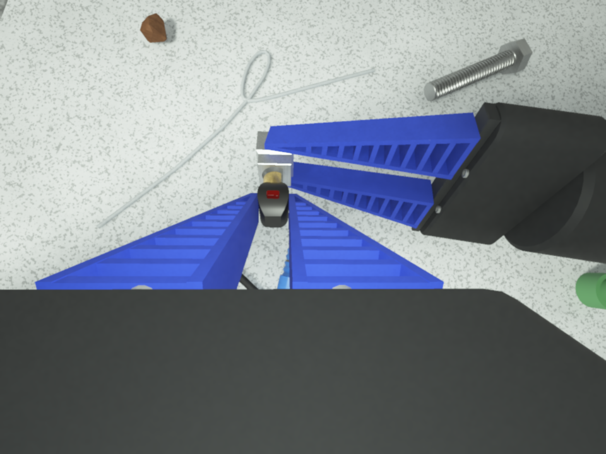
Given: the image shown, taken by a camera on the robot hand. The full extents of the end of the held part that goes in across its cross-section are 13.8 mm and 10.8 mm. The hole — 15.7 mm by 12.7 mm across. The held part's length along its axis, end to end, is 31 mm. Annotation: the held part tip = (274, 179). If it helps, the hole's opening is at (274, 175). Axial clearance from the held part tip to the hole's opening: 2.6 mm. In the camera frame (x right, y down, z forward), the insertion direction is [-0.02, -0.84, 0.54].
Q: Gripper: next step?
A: It's lined up and straight, so guide it straight in.
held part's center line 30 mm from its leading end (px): (273, 220)
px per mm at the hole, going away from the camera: 1.1
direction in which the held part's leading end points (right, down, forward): [-0.02, -0.84, 0.54]
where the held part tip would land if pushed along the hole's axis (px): (274, 175)
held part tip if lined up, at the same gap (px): (274, 179)
